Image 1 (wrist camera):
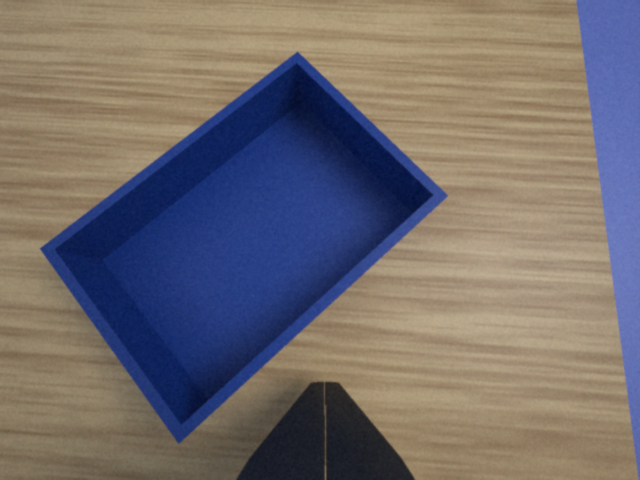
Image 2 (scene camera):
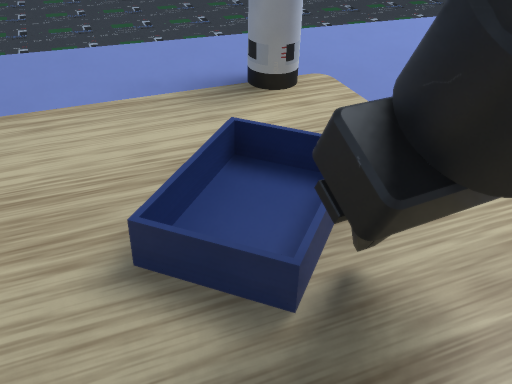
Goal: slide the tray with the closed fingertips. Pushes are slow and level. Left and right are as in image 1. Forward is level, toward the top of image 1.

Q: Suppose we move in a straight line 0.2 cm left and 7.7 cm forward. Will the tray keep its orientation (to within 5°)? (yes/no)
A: no
